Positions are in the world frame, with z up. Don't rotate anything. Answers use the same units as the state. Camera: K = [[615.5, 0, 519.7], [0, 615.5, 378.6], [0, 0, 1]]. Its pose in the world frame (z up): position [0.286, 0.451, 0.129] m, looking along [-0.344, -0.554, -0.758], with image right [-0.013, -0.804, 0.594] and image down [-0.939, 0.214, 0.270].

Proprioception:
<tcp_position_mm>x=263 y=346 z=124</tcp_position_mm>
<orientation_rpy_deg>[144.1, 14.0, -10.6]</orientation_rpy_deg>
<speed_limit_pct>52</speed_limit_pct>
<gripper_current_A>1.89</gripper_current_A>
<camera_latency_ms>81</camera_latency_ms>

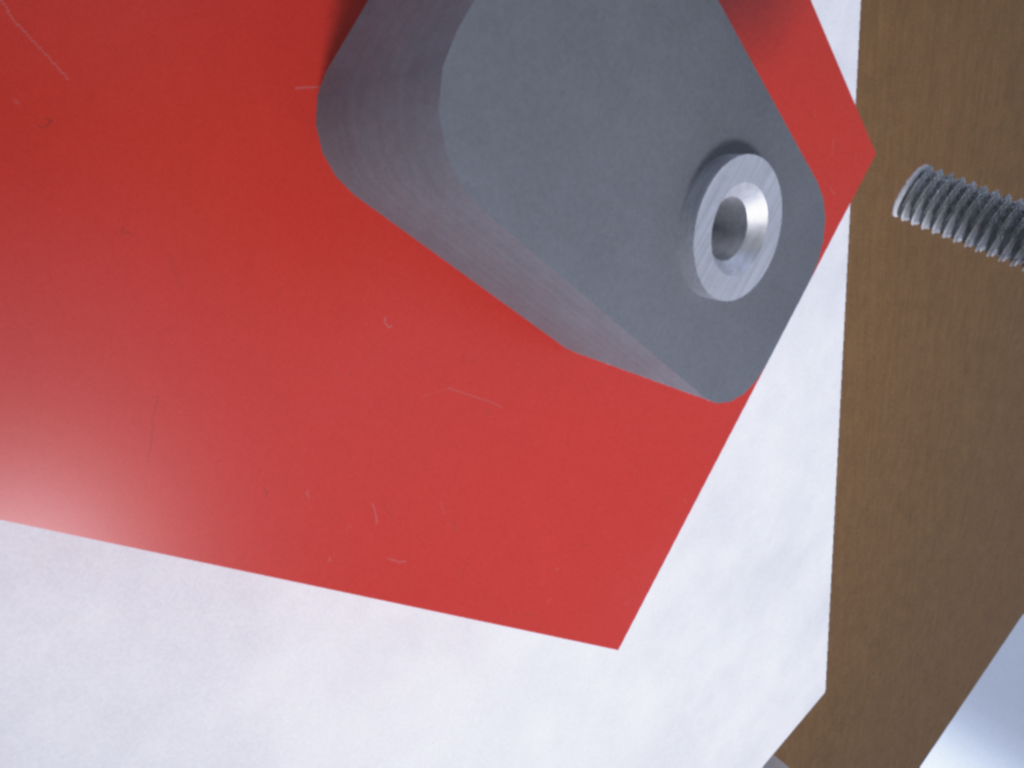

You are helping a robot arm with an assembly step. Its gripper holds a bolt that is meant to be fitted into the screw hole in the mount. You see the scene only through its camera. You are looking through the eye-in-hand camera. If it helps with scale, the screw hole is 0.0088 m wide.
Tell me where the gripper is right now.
x=263 y=346 z=124

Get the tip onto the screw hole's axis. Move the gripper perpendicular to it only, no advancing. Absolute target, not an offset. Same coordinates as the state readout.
x=258 y=369 z=124
